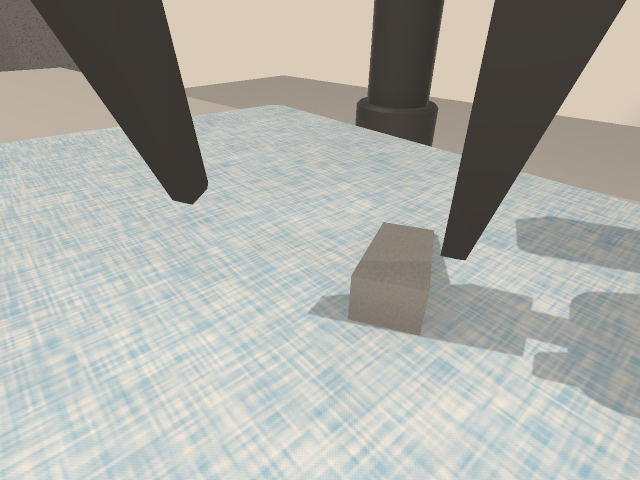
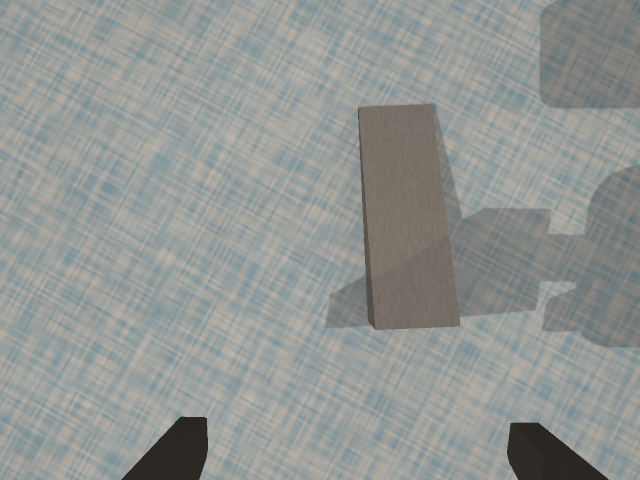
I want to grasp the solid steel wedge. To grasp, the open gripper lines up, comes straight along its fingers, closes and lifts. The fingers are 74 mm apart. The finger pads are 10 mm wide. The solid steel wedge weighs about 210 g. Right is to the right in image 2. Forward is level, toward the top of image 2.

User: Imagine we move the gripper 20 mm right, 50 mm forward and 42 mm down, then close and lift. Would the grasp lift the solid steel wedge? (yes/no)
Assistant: yes

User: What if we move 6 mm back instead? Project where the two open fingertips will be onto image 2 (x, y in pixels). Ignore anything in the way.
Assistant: (207, 459) and (509, 464)

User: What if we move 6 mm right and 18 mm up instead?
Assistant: (212, 469) and (577, 475)

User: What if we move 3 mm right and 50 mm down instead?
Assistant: (253, 376) and (455, 380)

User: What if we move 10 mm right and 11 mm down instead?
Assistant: (256, 416) and (528, 421)

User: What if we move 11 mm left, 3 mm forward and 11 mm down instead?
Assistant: (179, 405) and (449, 409)

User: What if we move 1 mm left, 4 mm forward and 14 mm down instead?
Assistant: (218, 395) and (482, 400)

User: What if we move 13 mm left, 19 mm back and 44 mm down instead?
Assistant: (204, 437) and (415, 440)

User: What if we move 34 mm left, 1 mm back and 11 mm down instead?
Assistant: (94, 421) and (366, 425)
